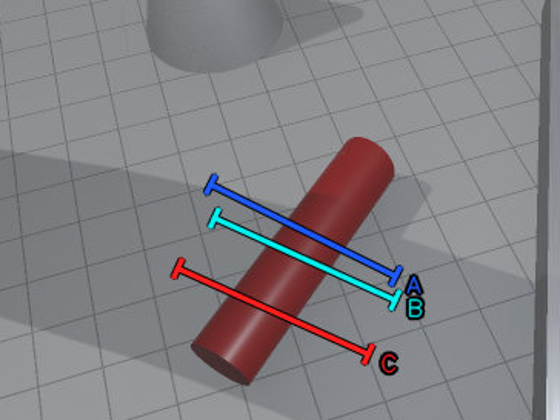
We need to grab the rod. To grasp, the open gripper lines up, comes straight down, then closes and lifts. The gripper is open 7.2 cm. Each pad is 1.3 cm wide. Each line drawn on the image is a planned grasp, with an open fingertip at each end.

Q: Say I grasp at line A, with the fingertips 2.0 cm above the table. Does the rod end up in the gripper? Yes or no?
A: No
